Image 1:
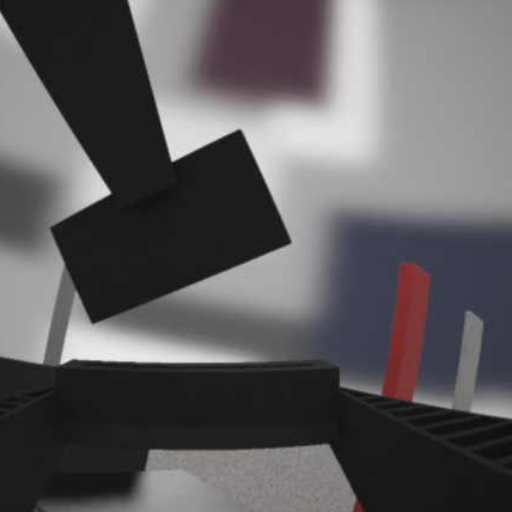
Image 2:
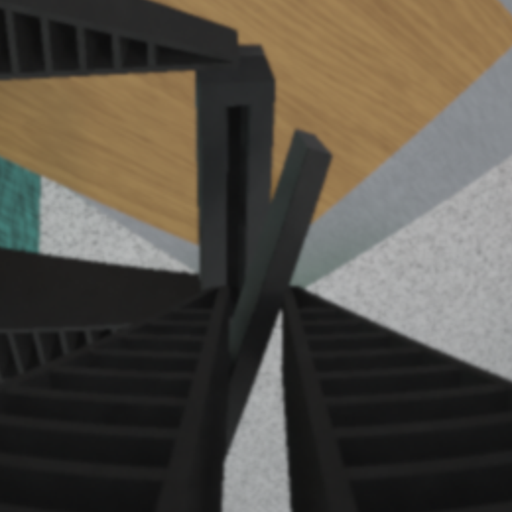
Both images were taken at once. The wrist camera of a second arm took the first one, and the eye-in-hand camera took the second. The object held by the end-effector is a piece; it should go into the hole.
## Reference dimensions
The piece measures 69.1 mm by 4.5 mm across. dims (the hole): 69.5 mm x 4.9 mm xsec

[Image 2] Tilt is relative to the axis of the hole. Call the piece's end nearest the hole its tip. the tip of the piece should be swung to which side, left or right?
left

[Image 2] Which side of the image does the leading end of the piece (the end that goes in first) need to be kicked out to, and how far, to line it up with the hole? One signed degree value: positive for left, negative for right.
3.8°

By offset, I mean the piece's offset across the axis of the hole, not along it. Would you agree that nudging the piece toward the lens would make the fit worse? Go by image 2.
Yes

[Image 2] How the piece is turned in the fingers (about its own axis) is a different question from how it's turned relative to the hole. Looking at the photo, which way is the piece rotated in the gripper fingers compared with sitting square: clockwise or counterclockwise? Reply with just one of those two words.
clockwise

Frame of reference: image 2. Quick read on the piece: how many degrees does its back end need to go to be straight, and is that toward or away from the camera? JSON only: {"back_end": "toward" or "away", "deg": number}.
{"back_end": "away", "deg": 25.4}

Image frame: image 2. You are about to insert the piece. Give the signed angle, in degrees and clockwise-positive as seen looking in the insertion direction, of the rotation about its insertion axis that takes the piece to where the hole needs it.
-17.7°

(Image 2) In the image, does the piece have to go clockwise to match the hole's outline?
No.

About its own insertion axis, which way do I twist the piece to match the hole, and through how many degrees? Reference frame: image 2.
Counterclockwise, through 17.7 degrees.

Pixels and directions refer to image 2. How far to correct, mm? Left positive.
2.5 mm

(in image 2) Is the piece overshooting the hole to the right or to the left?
right
